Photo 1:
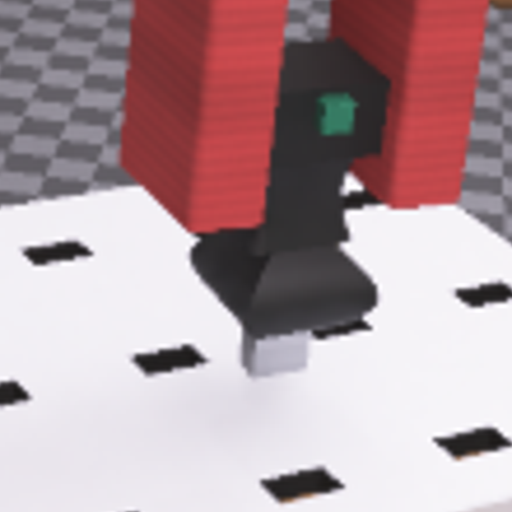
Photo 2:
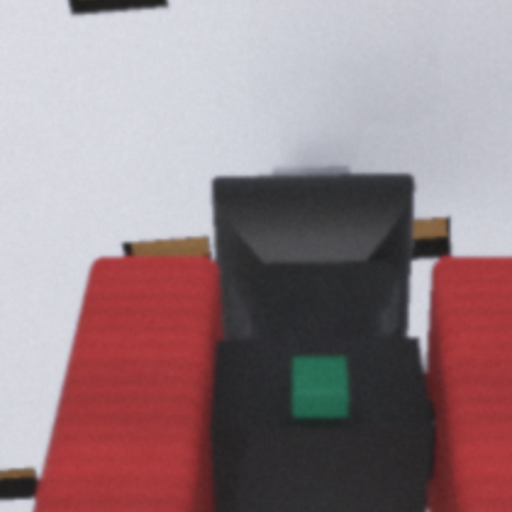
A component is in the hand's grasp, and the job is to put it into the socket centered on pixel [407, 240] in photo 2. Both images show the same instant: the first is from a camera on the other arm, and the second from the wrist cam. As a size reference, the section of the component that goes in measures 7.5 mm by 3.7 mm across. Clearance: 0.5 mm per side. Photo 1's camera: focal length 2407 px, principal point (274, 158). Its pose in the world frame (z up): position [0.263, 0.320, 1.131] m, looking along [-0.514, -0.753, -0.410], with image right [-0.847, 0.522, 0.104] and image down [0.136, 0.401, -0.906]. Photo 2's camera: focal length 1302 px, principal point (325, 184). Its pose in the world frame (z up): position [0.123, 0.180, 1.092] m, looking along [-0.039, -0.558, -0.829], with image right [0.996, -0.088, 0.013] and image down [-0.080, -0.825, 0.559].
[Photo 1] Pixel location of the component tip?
(272, 367)
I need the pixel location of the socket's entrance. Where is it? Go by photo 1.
(169, 359)
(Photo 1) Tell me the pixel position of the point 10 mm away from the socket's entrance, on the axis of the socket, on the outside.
(176, 287)
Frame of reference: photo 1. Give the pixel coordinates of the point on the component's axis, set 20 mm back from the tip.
(289, 221)
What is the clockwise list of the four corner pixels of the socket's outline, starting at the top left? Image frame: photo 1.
(130, 356), (190, 344), (209, 362), (148, 375)
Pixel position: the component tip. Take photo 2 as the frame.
(310, 182)
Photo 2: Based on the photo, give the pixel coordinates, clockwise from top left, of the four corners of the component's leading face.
(271, 166), (350, 165), (349, 197), (272, 199)
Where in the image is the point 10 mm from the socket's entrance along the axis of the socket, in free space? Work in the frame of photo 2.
(413, 303)
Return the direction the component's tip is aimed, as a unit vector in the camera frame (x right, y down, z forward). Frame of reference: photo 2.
[-0.03, -0.54, 0.84]
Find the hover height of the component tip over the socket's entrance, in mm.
2
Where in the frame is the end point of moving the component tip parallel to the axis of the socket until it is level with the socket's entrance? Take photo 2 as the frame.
(310, 170)
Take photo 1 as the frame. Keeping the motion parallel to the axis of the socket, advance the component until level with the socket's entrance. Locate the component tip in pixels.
(270, 382)
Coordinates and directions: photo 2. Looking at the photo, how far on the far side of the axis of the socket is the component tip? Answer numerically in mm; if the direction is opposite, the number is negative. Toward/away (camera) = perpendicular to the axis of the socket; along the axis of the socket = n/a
-9
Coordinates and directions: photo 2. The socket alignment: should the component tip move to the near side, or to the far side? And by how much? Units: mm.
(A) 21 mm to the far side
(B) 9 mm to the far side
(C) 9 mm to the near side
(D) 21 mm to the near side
B
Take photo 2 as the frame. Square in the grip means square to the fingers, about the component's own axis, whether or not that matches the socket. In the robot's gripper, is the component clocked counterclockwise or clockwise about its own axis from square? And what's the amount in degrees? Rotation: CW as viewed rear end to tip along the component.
0°
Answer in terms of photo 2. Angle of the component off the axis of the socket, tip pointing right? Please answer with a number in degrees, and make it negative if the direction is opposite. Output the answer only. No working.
-1
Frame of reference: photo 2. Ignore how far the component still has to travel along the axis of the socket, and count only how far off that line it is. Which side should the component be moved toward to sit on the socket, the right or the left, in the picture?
right
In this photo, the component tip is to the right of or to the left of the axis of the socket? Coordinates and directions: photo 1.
right
